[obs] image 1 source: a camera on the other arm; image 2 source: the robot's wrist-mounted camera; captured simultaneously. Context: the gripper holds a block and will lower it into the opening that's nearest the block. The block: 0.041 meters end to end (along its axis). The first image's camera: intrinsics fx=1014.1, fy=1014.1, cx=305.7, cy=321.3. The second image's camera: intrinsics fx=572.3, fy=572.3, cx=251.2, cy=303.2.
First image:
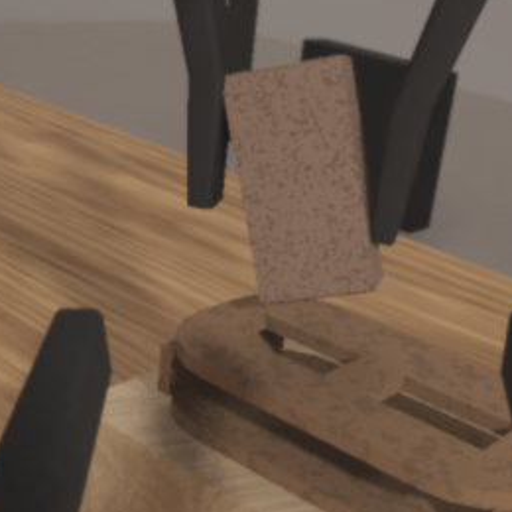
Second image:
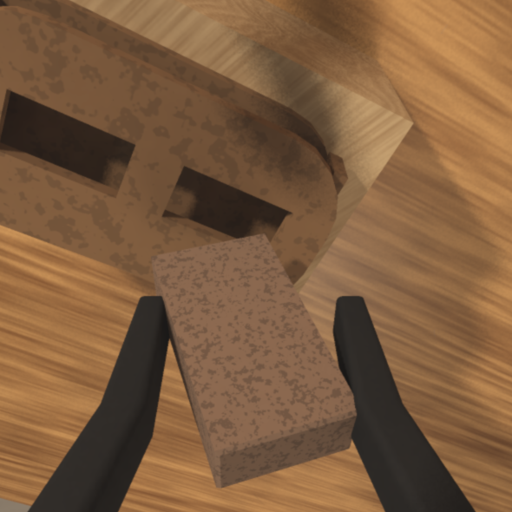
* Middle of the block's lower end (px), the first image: (323, 293)
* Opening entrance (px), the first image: (293, 343)
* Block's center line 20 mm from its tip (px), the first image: (305, 185)
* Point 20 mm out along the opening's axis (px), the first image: (307, 240)
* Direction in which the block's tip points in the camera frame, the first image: [0.16, 0.96, 0.21]
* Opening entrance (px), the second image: (227, 214)
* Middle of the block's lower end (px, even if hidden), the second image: (209, 264)
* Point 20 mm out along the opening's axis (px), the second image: (223, 275)
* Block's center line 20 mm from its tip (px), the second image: (242, 341)
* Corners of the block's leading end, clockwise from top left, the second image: (153, 256), (260, 234), (258, 271), (158, 293)
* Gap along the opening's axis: 9 mm
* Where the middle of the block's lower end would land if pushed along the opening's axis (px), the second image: (211, 239)
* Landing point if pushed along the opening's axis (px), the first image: (317, 335)

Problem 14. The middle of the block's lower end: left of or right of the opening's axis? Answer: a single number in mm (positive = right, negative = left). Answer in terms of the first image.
4

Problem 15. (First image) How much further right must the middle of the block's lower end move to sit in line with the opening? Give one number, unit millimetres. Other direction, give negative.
-4

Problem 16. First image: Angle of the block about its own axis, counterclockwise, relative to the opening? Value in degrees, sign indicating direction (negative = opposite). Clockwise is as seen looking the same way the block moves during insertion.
26

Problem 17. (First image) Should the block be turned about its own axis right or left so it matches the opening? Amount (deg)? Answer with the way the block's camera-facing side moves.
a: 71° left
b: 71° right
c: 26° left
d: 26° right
c

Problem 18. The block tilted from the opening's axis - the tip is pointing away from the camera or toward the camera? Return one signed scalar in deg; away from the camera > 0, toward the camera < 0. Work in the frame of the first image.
-11

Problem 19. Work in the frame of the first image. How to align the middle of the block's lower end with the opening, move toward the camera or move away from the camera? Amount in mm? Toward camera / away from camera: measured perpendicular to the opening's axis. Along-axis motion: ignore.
5 mm toward

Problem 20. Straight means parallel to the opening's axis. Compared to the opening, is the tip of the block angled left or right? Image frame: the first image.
Right.

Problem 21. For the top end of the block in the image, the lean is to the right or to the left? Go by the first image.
left

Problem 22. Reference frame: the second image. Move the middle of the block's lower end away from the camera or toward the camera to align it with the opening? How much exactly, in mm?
6 mm toward

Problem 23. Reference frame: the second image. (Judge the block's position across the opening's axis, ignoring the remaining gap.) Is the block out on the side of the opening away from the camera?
Yes
